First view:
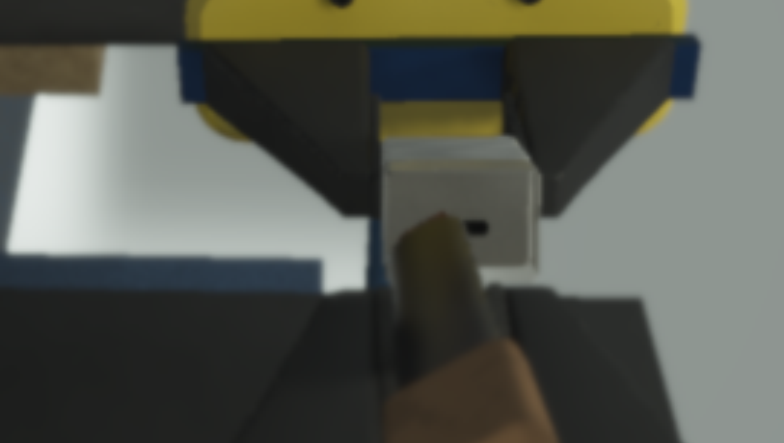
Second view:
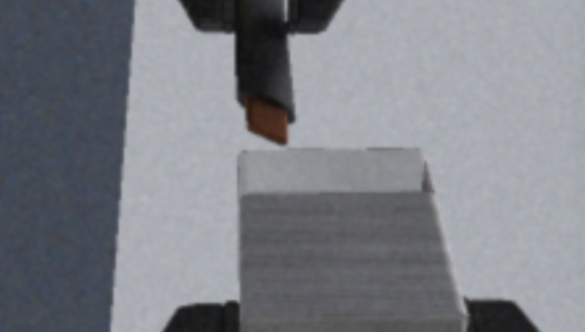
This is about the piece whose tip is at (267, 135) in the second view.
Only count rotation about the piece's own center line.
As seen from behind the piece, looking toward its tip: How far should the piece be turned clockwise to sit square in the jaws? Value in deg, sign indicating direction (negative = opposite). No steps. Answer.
+31
